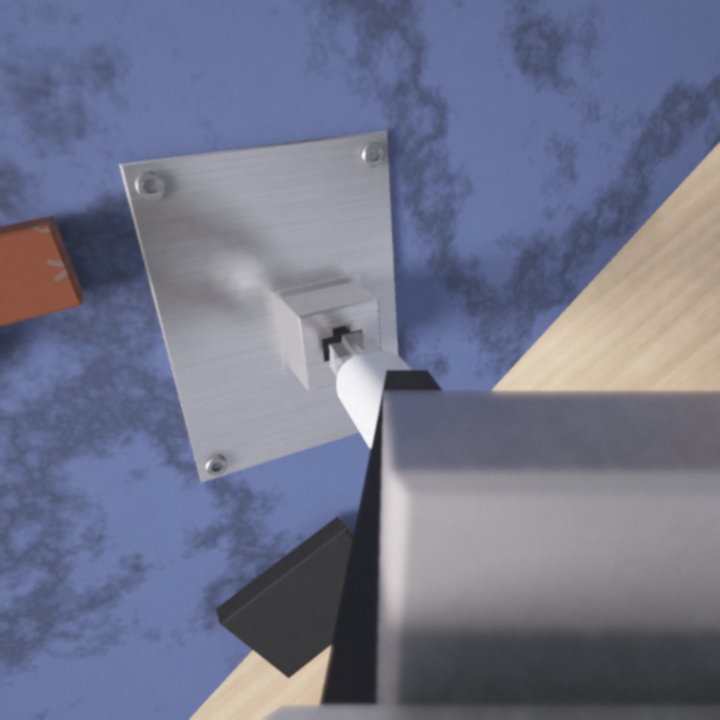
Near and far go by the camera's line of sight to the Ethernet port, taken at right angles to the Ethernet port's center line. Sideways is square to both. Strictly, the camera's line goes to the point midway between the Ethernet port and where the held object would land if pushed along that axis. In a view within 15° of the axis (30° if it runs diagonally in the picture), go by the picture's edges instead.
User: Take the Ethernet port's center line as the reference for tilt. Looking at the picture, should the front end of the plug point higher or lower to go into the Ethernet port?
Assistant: lower
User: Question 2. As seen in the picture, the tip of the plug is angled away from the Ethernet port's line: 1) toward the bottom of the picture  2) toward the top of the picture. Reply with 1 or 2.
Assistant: 2
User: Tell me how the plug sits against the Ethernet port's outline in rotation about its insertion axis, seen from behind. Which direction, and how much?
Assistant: Clockwise, 4 degrees
